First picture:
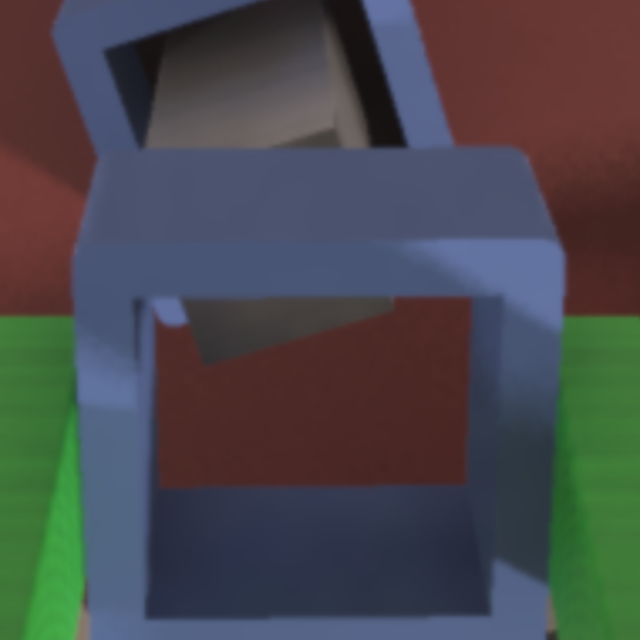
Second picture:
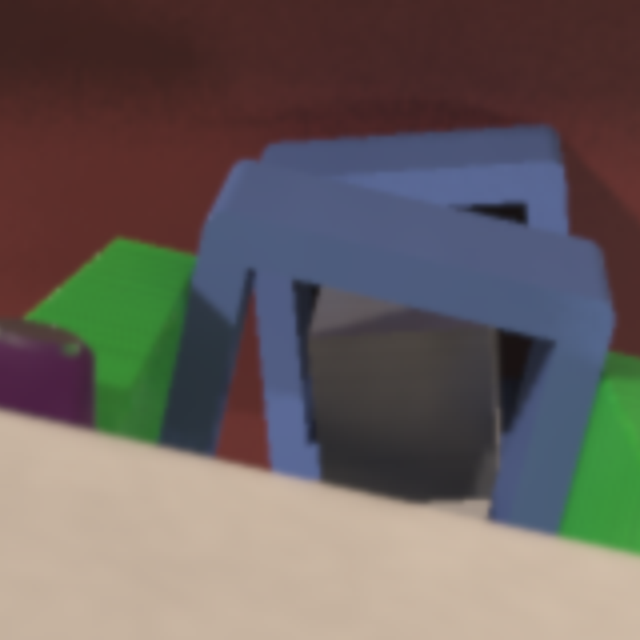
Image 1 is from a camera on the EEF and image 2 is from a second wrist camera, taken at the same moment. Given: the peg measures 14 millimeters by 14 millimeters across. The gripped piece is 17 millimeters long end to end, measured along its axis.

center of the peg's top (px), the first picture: (267, 249)
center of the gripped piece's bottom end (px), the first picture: (312, 345)
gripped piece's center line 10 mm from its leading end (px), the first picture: (316, 409)
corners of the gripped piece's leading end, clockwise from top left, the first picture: (95, 147), (529, 145), (513, 528), (111, 532)
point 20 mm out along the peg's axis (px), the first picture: (267, 367)
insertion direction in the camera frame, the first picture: [-0.02, -0.38, 0.93]
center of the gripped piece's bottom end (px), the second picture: (377, 377)
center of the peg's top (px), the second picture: (404, 419)
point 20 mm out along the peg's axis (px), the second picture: (395, 505)
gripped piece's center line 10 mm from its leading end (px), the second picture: (371, 417)
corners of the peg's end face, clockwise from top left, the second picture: (307, 338), (489, 326), (500, 498), (322, 509)
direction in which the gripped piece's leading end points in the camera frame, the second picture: [0.04, -0.29, 0.95]
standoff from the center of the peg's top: 6.1 mm
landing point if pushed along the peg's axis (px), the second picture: (381, 354)
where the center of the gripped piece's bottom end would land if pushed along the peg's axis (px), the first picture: (311, 311)
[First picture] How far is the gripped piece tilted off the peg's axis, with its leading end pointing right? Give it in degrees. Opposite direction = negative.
0
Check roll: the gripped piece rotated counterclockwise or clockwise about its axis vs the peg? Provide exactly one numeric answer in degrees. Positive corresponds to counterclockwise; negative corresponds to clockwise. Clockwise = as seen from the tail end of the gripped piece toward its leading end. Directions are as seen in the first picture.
-18
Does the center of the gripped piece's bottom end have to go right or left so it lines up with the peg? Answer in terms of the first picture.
left
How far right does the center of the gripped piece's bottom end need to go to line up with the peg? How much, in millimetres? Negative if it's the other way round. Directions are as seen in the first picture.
-2.9
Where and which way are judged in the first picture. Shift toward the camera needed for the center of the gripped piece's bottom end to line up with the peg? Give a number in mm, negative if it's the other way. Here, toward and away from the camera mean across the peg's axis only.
+4.7
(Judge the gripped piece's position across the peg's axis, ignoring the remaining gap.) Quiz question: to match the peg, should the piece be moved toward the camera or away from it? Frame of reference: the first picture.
Toward it
